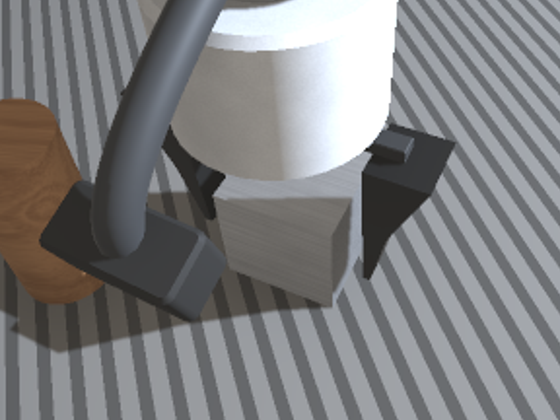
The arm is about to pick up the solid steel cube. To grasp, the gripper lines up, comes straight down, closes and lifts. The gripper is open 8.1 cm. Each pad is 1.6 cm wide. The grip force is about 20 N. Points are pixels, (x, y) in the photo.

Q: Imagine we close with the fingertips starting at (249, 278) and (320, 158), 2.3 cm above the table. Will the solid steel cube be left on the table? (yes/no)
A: no
